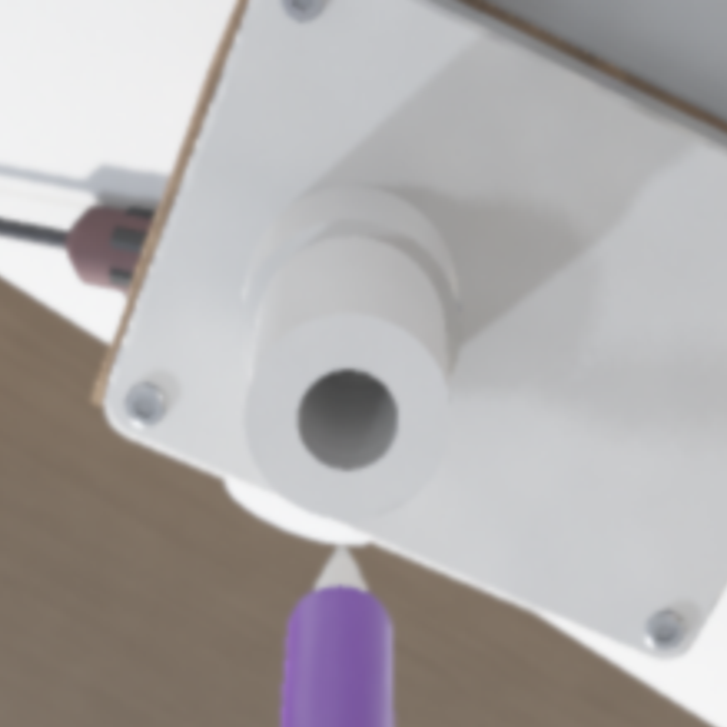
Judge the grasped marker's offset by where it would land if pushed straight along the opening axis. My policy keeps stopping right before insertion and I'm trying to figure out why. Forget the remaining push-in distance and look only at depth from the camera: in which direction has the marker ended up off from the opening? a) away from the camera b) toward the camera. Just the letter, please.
a

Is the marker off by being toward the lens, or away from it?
Away from the lens, 12 mm.

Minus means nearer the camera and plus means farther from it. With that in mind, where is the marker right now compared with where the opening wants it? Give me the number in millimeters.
+12 mm
